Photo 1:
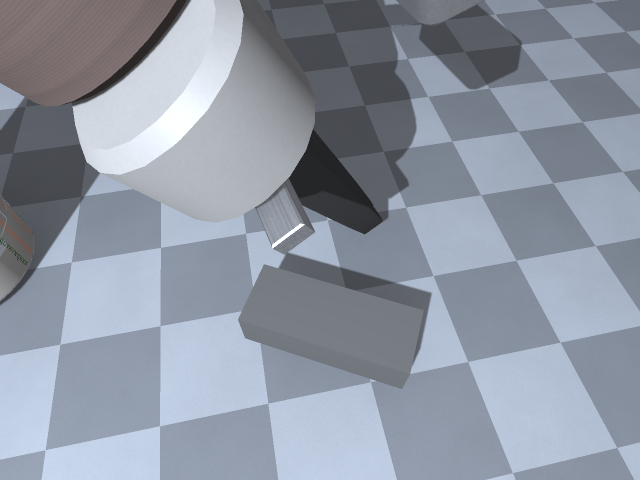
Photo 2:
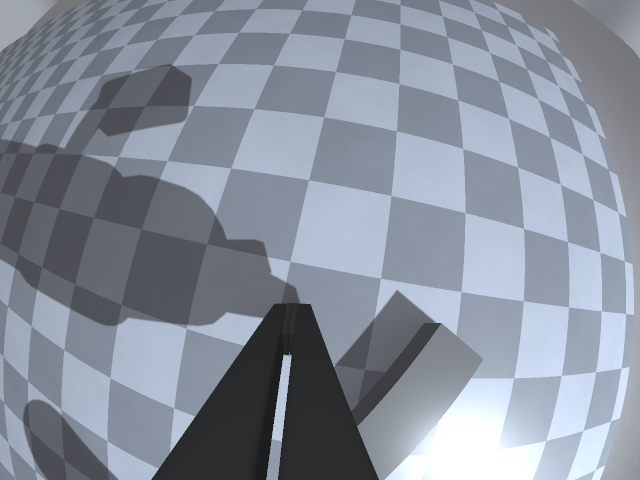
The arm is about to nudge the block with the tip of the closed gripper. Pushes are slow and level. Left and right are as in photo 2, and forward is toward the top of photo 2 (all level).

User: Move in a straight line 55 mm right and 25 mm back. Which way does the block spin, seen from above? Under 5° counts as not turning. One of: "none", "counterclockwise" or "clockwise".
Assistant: clockwise

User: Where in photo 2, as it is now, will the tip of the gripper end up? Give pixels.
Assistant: (418, 364)

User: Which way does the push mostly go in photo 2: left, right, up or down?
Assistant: right

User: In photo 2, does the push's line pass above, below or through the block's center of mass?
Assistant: Above it
